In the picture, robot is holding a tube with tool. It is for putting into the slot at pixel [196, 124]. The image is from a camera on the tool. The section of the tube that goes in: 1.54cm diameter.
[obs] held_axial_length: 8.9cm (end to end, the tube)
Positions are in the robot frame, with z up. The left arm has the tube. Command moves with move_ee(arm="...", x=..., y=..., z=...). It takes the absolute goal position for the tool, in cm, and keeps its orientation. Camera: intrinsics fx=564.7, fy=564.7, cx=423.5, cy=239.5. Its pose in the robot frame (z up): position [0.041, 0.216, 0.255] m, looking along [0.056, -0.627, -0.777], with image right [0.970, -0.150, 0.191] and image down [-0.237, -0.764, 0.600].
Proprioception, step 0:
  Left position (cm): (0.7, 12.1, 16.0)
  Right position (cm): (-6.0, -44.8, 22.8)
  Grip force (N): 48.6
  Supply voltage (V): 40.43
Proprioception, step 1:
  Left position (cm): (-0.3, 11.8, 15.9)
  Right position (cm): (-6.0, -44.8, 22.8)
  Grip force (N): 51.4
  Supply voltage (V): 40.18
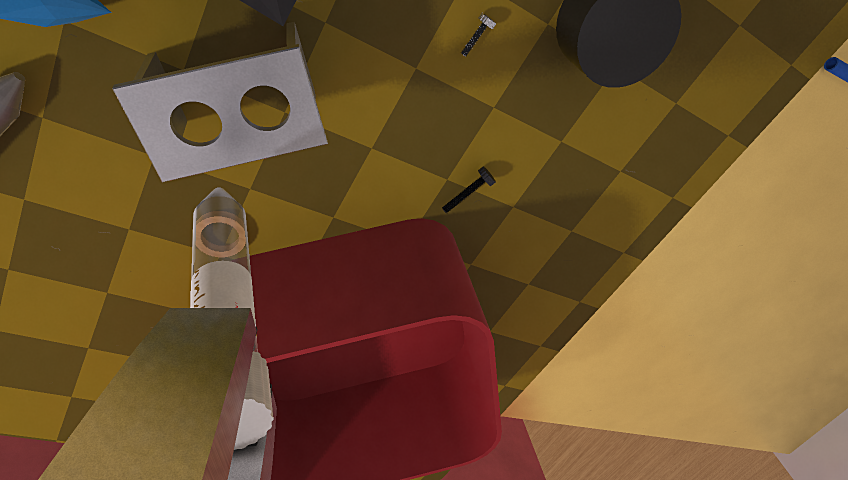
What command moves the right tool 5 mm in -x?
move_ee(arm="right", x=-6.5, y=-44.8, z=22.8)

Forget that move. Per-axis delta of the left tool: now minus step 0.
(-1.0, -0.3, -0.1)

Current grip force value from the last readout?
51.4 N
